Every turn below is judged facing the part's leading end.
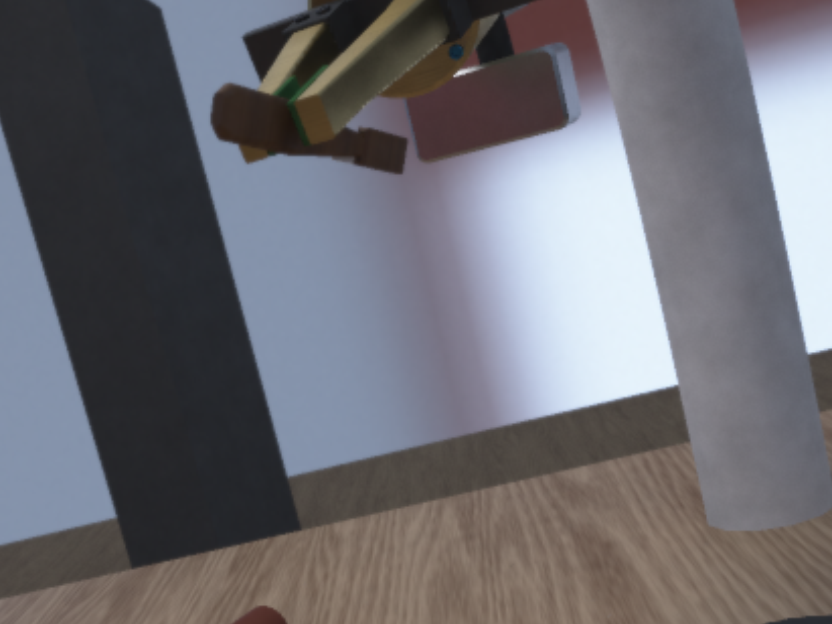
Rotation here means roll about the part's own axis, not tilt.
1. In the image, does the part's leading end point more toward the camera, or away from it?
Toward
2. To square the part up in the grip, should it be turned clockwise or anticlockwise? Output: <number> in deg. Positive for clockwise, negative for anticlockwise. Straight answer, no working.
-20
